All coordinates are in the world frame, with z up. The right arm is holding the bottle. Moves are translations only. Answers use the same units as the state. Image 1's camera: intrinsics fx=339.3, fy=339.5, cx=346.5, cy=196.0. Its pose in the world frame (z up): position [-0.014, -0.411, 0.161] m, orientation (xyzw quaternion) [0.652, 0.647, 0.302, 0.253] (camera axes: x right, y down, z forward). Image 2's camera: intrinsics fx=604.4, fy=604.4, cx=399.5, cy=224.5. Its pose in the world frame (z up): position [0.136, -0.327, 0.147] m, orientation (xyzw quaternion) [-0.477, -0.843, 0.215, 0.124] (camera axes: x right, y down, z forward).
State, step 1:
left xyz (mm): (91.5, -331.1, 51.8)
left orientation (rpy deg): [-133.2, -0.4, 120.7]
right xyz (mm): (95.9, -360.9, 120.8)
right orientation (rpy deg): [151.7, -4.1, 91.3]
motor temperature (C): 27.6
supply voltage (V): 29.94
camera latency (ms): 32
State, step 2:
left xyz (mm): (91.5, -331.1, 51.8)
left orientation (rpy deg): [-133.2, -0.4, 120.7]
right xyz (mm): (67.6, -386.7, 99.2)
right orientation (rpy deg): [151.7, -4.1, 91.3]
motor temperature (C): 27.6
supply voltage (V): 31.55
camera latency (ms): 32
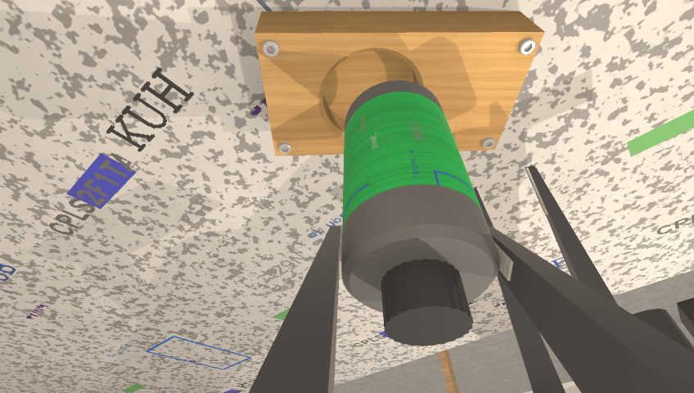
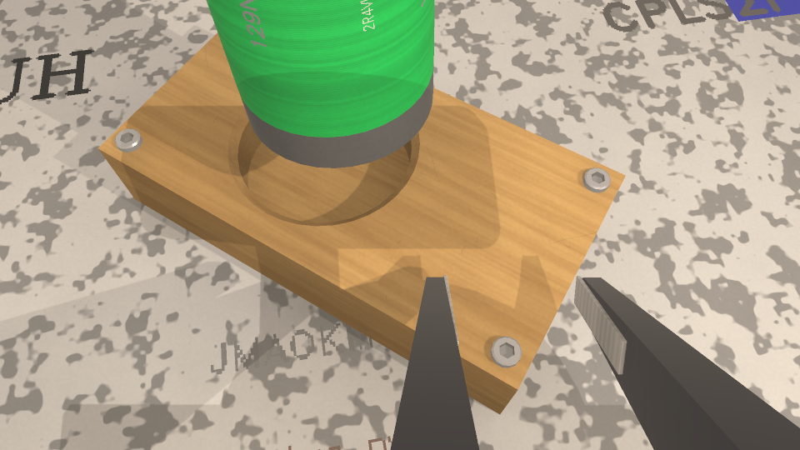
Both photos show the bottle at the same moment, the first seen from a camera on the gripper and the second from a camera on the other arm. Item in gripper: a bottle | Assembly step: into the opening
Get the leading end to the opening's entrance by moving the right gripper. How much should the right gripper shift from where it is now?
(0.2, -6.8, -19.3)
